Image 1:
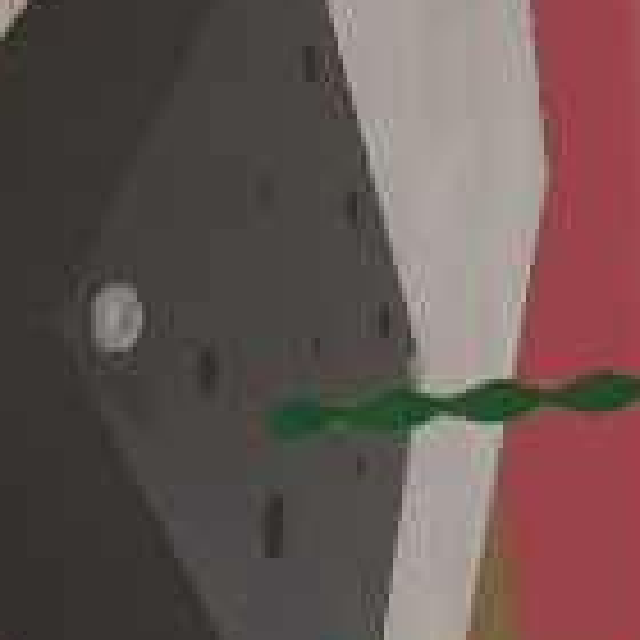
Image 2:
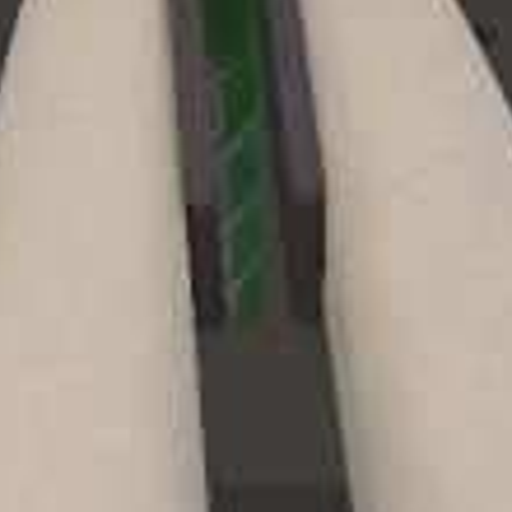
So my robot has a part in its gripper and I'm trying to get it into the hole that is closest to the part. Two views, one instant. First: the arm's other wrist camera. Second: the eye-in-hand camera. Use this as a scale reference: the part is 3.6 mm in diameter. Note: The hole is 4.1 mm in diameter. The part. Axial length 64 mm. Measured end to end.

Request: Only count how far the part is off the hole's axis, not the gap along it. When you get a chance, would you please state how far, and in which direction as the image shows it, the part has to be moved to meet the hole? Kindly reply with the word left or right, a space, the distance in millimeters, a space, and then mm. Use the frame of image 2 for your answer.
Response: left 1.2 mm
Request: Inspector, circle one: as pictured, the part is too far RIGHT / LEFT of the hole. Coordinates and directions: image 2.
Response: Right
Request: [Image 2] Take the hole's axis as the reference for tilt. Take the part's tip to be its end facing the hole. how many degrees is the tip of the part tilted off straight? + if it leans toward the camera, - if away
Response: -3.5°
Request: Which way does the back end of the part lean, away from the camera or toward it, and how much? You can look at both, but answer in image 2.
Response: Toward the camera, 3.5 degrees.
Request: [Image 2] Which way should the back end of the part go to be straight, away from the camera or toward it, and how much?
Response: Away from the camera, 3.5 degrees.
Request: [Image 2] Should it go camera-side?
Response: No.
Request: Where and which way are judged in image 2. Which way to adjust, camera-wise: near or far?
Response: Far.
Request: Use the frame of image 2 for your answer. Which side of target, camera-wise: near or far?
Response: Near.
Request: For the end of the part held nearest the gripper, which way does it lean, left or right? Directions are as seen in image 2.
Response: left
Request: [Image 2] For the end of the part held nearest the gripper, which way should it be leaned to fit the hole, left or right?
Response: right
